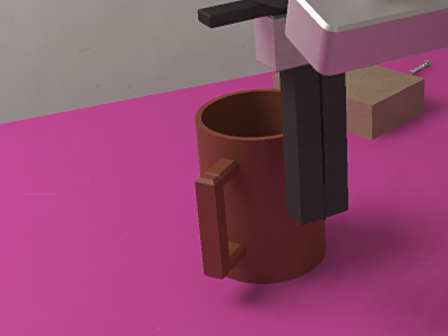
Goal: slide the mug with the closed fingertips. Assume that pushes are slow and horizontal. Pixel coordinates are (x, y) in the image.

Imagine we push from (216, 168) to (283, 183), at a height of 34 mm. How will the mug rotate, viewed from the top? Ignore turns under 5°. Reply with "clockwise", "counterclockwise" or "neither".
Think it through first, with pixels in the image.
In the image, it goes mostly right.
The center of mass is at (258, 197). Projected to the push's height, it's at (259, 207).
The push's line passes above the center of mass.
Pushing right, above the center of mass, turns it clockwise.
Answer: clockwise
